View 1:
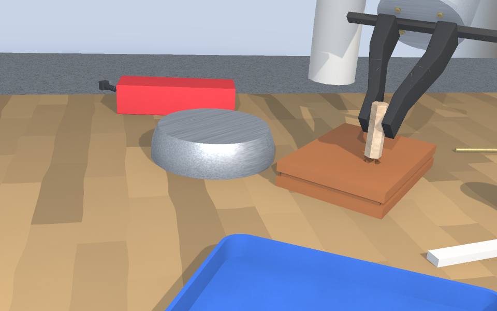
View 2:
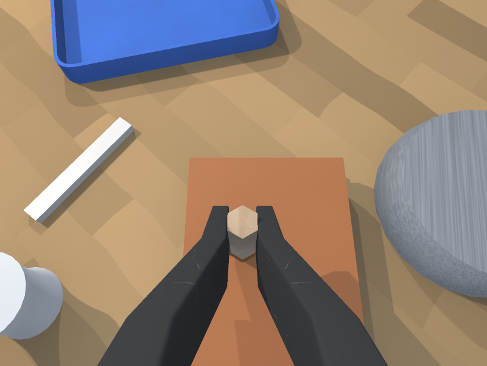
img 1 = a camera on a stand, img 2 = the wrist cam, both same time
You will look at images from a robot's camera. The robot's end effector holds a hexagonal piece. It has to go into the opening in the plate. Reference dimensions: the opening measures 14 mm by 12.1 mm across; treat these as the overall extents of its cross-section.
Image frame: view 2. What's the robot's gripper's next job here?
It's lined up and straight, so push it straight in.
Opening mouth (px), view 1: [372, 160]
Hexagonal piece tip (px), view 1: [372, 155]
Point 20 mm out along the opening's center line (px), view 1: [375, 136]
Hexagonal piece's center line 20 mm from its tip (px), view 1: [376, 131]
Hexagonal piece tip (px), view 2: [242, 246]
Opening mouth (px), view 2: [242, 248]
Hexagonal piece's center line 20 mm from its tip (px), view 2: [242, 236]
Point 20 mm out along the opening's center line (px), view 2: [242, 238]
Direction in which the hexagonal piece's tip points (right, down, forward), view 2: [0.00, 0.38, 0.92]
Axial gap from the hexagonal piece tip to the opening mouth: 4.3 mm
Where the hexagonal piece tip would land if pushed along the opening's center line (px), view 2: [242, 248]
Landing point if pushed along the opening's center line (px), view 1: [371, 160]
